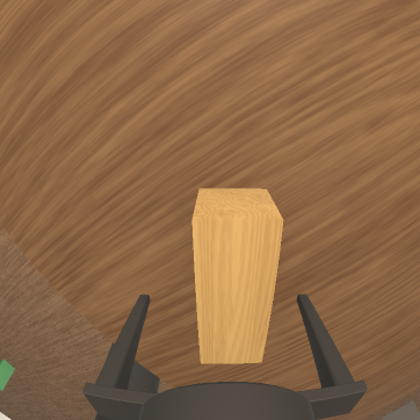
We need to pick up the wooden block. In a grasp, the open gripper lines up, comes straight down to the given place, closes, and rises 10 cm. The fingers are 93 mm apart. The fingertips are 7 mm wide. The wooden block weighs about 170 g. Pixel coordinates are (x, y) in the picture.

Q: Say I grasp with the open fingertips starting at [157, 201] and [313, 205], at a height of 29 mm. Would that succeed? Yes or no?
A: Yes
